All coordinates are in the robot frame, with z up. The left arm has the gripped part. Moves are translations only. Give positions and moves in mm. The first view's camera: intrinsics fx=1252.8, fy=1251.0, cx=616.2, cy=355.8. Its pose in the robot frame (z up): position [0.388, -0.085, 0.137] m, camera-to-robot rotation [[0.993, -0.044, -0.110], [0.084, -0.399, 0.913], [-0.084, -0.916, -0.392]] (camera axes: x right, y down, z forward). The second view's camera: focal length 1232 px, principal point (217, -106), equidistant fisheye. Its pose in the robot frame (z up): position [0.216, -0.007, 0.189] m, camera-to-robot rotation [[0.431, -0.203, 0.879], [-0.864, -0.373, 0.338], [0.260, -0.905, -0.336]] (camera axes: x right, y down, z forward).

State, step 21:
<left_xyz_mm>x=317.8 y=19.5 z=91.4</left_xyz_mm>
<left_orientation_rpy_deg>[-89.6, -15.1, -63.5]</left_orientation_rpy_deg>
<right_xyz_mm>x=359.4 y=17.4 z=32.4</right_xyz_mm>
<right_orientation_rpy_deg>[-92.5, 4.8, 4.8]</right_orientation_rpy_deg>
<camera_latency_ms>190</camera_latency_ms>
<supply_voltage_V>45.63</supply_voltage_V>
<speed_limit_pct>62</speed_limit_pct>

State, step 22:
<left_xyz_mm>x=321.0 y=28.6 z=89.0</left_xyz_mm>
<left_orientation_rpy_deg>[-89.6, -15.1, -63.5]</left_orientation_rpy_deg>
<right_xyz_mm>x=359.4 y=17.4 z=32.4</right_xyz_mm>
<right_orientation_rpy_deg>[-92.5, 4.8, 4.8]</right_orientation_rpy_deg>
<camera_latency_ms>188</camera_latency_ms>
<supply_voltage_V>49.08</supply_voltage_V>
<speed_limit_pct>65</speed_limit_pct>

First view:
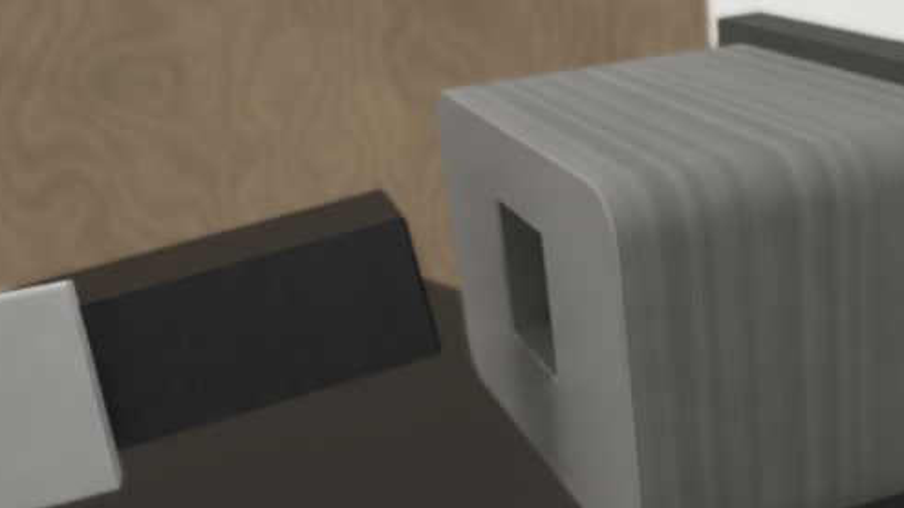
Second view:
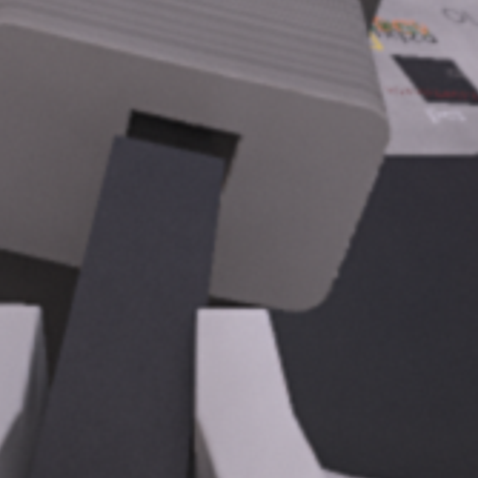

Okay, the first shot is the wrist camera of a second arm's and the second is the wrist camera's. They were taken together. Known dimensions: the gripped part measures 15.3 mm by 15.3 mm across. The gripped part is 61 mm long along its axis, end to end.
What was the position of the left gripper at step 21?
x=317.8 y=19.5 z=91.4
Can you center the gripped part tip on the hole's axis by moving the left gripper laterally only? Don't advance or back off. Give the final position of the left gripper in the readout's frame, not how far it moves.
x=322.1 y=26.4 z=84.9
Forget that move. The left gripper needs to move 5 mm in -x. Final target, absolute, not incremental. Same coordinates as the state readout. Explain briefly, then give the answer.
Now at x=321.0 y=28.6 z=89.0
Move by x=-5.0 y=0.0 z=0.0
x: 321.0 - 5.0 = 316.0
y: 28.6 + 0.0 = 28.6
z: 89.0 + 0.0 = 89.0
Answer: x=316.0 y=28.6 z=89.0
